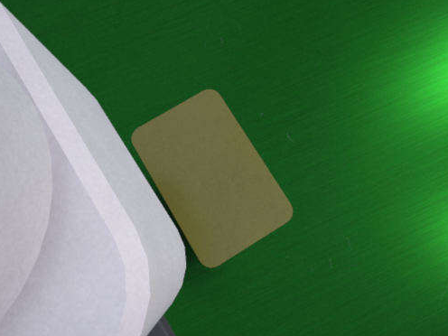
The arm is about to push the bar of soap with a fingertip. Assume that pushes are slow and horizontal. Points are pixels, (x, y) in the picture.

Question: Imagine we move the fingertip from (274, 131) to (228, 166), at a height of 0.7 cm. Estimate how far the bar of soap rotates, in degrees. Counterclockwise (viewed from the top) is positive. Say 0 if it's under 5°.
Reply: 0
